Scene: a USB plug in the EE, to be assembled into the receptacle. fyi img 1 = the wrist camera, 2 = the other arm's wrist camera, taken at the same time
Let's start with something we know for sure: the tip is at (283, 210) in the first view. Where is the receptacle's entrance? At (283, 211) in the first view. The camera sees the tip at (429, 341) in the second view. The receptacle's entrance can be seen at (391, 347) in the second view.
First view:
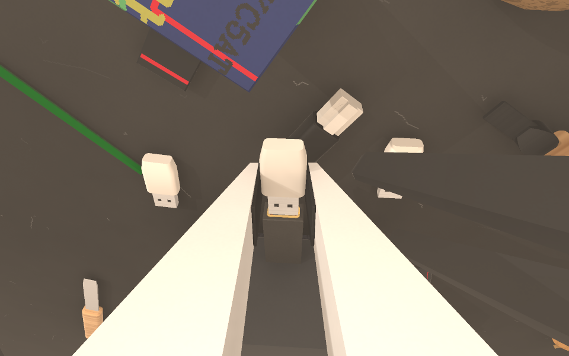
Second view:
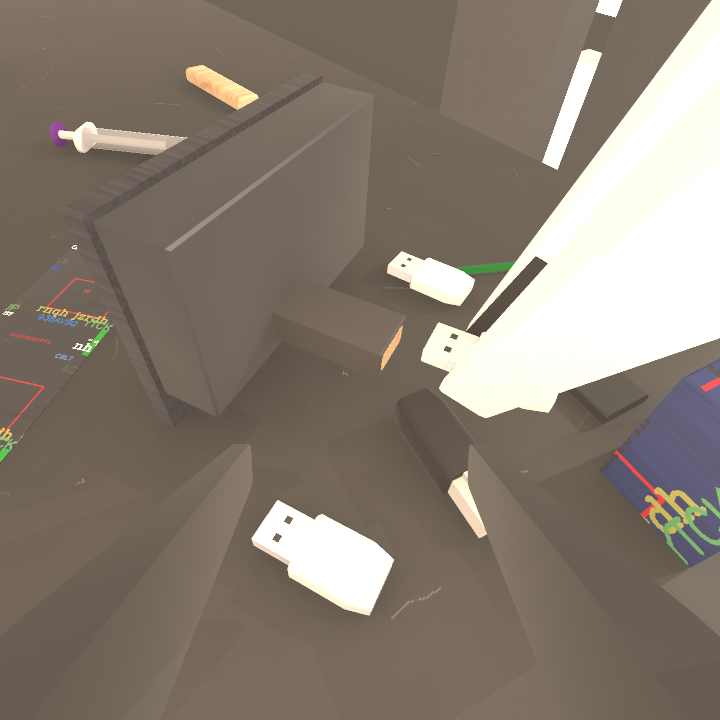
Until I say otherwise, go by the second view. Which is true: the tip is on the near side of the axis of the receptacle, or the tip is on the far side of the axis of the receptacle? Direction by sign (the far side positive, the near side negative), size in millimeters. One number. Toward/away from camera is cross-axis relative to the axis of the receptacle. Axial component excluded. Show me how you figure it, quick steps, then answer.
The second view: tip at (429, 341), receptacle at (391, 347)
The first view: tip at (283, 210), receptacle at (283, 211)
Let g be the gap along the axis, d the offset away from the second view's camera, and s the offset downward in the second view
s ≈ -5.5 mm
In the second view it looks 8.9 mm out along the axis: 0.98 g + 0.2 d = 8.9
In the first view it looks 0.0 mm across the axis (right is positive): -0.64 d + 0.77 s = 0.0
Solving: g = 10.4 mm, d = -6.6 mm
Answer: -6.6

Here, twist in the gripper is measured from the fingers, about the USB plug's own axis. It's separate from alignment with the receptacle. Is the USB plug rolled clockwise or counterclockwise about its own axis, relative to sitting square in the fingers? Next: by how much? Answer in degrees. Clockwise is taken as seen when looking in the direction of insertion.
Clockwise, 4°

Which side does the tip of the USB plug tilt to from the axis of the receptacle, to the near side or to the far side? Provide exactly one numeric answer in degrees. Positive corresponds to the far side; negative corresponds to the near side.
0
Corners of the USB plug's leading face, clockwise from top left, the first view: (269, 205), (298, 207), (298, 215), (268, 214)
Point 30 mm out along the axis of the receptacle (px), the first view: (283, 160)
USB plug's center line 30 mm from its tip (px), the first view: (283, 154)
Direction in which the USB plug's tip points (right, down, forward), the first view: [0.00, 0.72, 0.69]
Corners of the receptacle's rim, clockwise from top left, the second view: (401, 328), (399, 339), (382, 367), (384, 355)
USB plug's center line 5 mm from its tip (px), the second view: (446, 347)
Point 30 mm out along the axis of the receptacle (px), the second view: (491, 386)
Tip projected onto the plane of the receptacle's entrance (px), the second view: (394, 327)
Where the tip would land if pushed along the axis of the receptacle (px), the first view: (283, 226)

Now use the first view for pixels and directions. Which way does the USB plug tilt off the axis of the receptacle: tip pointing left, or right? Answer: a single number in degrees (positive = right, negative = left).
0

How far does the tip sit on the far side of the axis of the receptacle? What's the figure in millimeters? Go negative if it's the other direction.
-8.6

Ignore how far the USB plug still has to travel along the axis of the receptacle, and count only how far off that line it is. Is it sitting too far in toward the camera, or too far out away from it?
Too far in toward the camera
